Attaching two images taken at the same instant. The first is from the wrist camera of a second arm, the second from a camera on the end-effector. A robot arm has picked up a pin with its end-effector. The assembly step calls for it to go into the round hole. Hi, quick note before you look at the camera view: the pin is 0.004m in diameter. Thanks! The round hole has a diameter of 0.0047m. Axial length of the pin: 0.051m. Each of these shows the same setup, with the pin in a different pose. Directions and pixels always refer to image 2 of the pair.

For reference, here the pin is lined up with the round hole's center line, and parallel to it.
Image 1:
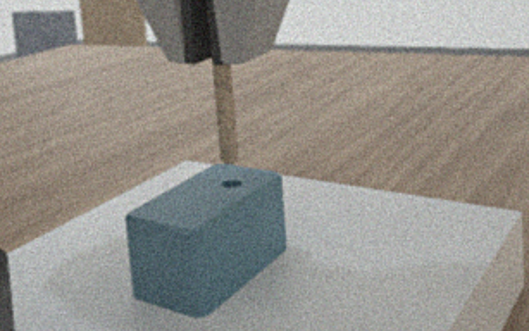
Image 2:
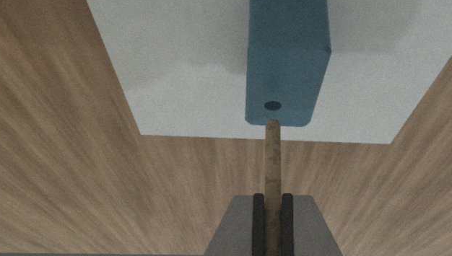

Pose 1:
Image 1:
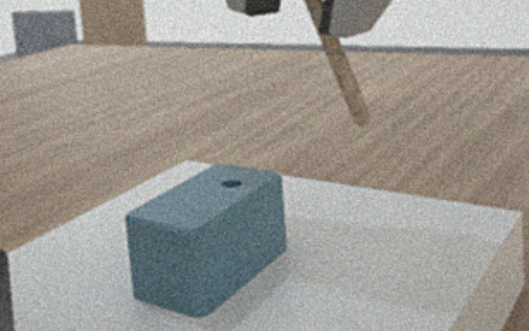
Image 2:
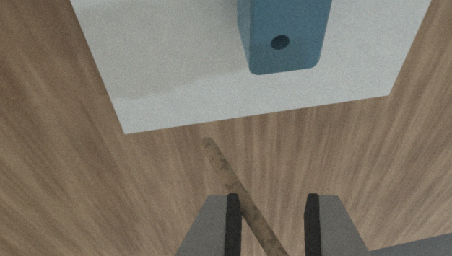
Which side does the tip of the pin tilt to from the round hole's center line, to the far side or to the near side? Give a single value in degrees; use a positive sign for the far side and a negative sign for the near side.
5

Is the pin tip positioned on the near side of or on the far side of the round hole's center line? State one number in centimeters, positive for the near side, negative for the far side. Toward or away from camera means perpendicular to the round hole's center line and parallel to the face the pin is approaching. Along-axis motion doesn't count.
-2.00
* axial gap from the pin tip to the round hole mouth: 0.88 cm

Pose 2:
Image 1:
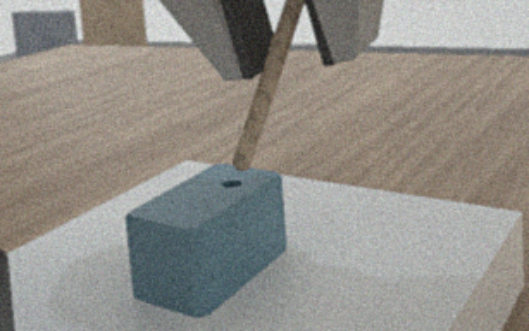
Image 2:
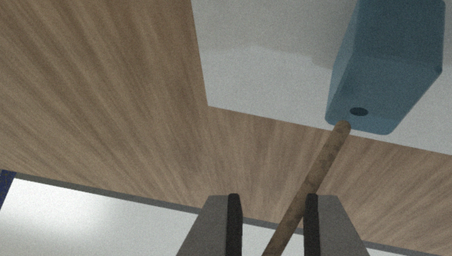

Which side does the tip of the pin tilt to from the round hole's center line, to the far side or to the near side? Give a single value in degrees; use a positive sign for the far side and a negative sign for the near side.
-8

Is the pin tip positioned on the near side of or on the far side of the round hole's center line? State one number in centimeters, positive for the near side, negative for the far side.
0.14
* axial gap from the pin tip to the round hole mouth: 0.38 cm
